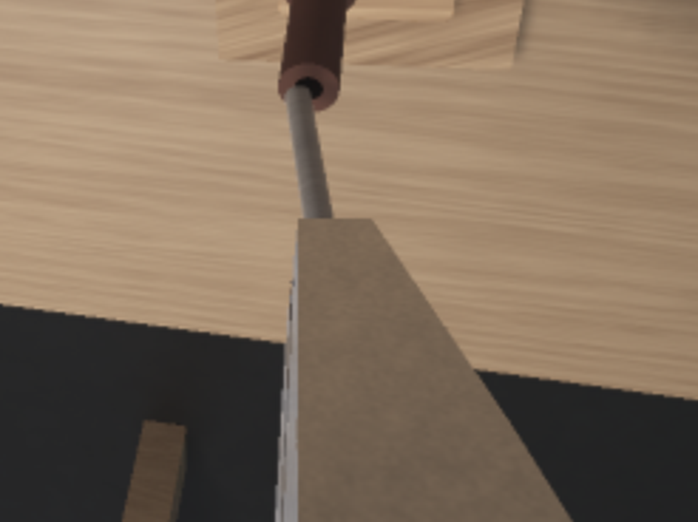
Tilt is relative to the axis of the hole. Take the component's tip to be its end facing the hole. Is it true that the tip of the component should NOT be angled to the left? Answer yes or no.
yes
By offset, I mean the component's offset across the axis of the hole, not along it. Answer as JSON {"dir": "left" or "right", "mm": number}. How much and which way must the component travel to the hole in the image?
{"dir": "right", "mm": 1.7}
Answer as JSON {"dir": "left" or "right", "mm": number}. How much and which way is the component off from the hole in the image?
{"dir": "left", "mm": 1.7}
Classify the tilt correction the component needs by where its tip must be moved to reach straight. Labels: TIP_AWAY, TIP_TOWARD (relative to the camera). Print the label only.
TIP_TOWARD
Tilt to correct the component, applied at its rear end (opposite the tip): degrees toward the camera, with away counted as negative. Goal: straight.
-5°
